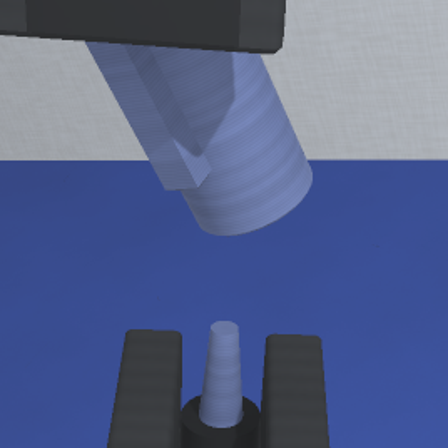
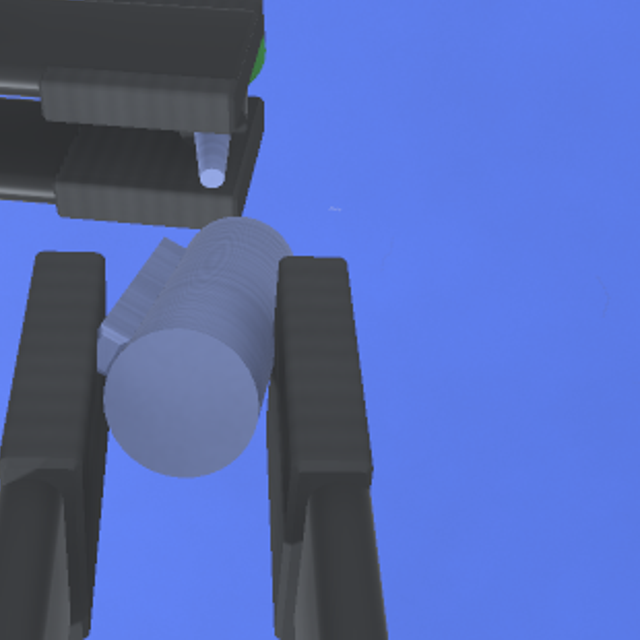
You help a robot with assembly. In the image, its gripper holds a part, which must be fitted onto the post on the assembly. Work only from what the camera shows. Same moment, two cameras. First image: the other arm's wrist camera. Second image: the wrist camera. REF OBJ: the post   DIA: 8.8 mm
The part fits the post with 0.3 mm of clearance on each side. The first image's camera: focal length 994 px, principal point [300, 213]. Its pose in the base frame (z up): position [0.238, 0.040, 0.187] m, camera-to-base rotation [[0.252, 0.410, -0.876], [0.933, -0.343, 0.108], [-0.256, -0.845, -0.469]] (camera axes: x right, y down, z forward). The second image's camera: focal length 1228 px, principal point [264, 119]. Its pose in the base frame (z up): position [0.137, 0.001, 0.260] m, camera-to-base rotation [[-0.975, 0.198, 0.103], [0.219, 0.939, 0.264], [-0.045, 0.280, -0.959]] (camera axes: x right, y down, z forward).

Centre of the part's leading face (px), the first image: [255, 198]
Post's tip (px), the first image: [224, 327]
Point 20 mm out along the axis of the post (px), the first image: [233, 128]
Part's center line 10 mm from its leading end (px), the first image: [211, 108]
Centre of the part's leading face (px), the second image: [239, 271]
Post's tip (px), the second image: [212, 178]
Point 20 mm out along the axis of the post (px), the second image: [211, 308]
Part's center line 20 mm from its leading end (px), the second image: [209, 339]
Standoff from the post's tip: 12.4 mm
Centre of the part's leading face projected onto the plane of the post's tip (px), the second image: [238, 194]
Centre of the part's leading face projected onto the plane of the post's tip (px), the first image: [249, 314]
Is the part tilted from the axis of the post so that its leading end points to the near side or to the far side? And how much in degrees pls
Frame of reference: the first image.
9° to the far side
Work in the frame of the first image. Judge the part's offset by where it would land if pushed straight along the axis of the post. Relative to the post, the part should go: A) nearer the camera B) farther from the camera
A
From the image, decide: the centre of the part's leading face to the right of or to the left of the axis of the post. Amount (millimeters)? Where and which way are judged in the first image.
2.3 mm right
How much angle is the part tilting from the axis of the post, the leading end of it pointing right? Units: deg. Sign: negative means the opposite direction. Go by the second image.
+8
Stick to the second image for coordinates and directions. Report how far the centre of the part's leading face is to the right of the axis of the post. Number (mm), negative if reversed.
+2.8
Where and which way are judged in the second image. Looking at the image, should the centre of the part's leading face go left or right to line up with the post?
Left
